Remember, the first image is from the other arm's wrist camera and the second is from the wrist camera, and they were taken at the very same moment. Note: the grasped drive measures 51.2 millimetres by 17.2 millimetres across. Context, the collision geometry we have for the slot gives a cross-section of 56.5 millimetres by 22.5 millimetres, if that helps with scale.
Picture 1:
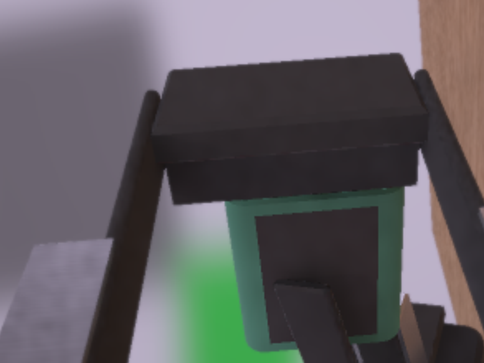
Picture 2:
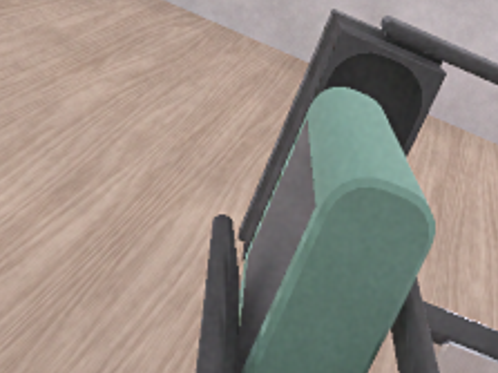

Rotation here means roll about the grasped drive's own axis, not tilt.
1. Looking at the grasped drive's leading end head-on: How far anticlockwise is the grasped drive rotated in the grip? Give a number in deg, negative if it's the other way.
26
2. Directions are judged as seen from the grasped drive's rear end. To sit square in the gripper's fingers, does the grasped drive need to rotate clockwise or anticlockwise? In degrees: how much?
26 deg anticlockwise
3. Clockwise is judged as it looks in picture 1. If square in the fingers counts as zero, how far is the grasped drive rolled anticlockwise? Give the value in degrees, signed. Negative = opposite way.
26
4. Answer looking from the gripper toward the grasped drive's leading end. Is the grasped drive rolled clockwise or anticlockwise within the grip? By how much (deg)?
26 deg clockwise
